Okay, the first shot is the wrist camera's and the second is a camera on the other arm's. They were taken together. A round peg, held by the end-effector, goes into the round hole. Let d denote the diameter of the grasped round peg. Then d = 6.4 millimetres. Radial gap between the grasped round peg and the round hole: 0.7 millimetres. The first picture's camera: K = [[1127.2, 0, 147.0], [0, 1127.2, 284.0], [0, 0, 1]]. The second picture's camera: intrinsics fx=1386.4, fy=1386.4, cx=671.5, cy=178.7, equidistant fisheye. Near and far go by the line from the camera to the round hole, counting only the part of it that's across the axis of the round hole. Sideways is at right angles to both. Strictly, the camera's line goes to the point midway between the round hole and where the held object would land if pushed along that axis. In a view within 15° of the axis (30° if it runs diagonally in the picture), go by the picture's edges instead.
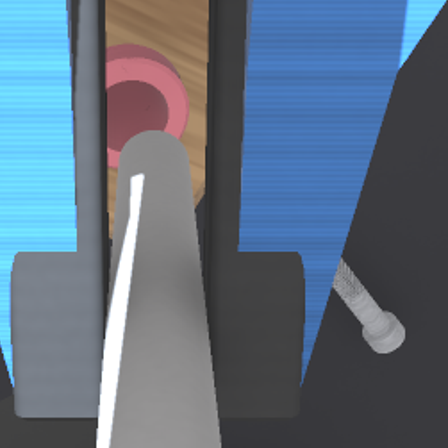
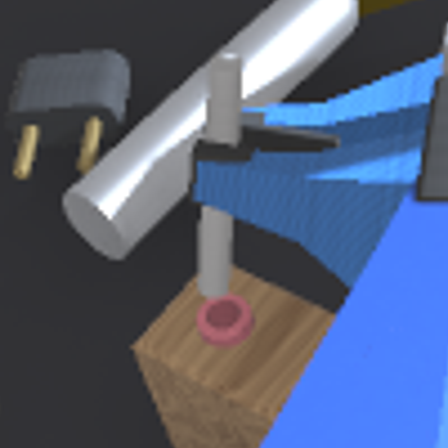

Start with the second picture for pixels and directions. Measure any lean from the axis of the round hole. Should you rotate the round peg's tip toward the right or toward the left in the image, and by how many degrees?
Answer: Toward the right, 15°

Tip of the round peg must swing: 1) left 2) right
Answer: 2

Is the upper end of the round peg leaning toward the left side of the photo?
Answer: No

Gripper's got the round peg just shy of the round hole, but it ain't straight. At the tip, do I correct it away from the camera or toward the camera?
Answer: Away
